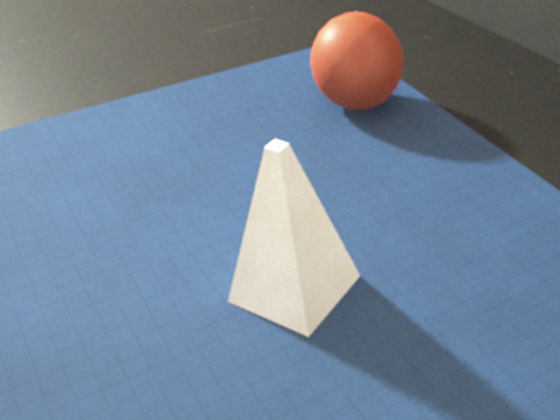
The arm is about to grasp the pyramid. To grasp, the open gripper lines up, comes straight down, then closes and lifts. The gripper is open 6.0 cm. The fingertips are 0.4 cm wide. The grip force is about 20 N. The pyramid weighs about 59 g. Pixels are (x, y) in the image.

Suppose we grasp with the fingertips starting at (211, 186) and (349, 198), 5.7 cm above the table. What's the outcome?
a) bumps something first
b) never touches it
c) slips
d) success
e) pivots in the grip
d
